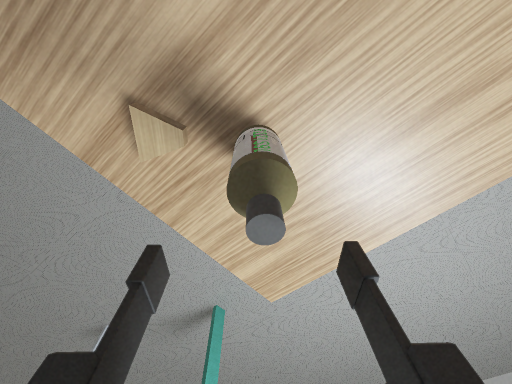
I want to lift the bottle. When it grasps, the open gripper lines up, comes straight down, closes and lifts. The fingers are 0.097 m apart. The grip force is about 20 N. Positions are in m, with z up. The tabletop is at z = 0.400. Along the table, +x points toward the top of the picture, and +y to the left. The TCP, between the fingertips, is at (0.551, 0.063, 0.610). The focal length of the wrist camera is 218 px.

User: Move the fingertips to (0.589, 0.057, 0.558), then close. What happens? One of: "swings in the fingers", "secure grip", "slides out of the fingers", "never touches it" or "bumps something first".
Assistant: never touches it

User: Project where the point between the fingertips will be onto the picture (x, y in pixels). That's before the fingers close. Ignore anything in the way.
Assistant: (261, 160)

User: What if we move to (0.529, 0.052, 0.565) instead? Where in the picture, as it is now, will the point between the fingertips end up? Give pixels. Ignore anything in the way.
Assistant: (266, 236)

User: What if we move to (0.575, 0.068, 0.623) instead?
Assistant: (241, 241)
